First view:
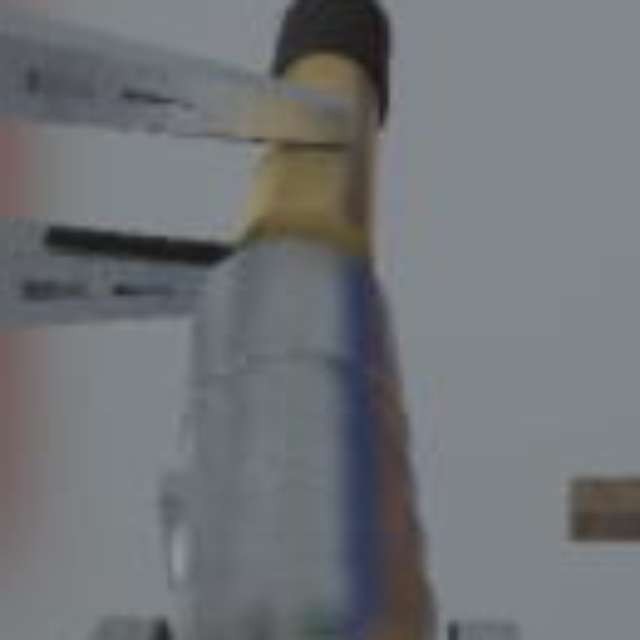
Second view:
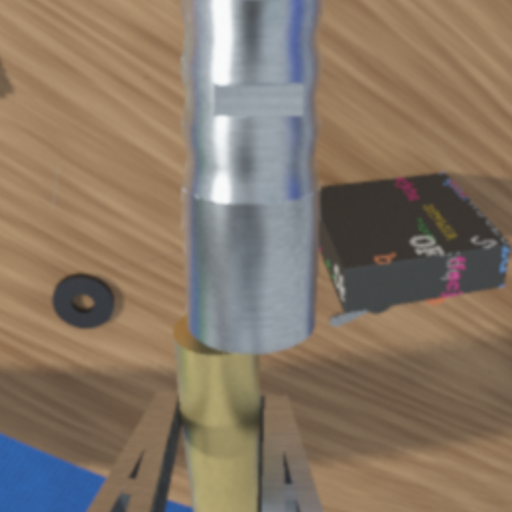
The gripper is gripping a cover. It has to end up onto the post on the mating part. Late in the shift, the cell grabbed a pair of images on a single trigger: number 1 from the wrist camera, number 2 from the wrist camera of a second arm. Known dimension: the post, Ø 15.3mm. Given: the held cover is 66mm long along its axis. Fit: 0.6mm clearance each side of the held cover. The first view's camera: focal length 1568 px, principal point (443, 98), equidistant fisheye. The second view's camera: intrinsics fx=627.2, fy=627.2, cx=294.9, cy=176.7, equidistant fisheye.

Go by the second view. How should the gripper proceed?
Tilt the cover's tail end 4° toward the camera, pivoting on its leading end. Shift the cover 6.2 mm left and 1.1 mm away from the camera. Then push it straight on.
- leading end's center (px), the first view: (292, 328)
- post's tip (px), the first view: (304, 268)
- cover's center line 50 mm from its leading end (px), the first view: (302, 609)
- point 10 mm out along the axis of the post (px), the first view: (298, 309)
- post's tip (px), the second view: (216, 330)
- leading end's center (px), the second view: (251, 322)
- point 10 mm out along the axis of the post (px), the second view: (213, 280)
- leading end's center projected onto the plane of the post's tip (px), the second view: (251, 332)
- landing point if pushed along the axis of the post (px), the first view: (293, 318)
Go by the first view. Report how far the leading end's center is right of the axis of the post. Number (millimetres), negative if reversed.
-0.4
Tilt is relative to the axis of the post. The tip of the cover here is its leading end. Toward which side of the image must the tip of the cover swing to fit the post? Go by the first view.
Right
